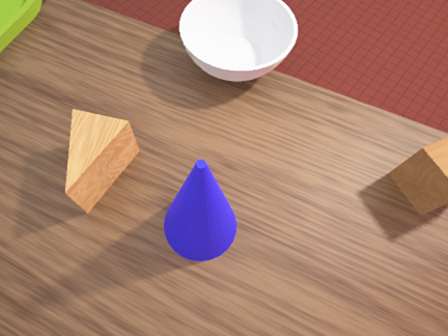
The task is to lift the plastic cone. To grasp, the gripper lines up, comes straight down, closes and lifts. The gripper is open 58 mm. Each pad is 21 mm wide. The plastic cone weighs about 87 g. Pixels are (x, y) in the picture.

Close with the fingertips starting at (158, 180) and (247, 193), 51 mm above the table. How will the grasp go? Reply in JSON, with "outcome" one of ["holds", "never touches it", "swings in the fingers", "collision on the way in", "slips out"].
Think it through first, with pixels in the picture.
Way in: clear.
The fingers overlap it by 50 mm from their tips.
Width at the pads: 30 mm
Once gripped, the pads press on it about 15° from head-on.
Weight: about 87 g
Center of mass: (200, 213), 6 mm horizontally from the middle of where it's gripped
The pads can hold that.
Answer: {"outcome": "holds"}
